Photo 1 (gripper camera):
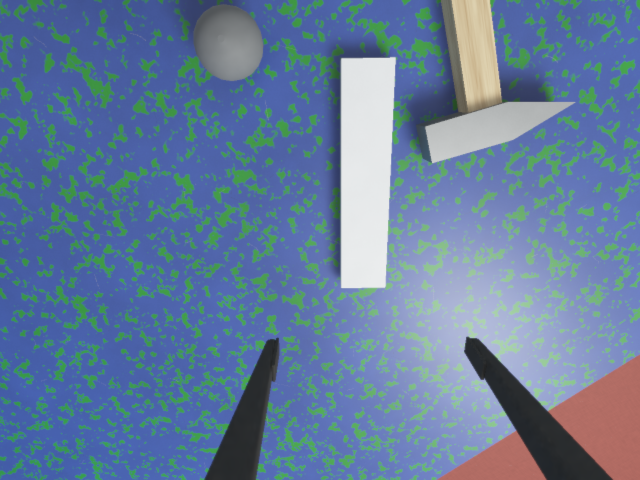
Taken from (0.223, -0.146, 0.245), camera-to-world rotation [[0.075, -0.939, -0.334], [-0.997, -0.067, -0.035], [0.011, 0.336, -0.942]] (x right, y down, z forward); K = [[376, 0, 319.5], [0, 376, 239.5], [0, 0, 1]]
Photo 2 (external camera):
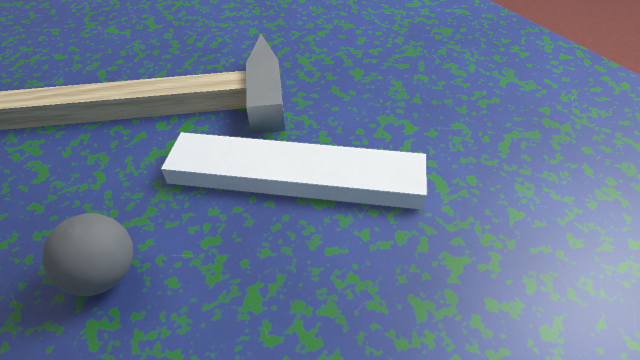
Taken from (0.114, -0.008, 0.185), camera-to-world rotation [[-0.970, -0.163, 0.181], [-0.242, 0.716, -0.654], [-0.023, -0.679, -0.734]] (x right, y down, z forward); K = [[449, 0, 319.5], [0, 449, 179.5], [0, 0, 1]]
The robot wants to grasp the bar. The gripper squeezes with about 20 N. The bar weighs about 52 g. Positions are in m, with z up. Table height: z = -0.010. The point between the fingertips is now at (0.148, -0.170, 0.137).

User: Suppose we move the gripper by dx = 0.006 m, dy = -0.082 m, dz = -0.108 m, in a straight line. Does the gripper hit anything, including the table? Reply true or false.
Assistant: false

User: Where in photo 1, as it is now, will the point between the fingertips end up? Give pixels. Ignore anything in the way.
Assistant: (481, 238)
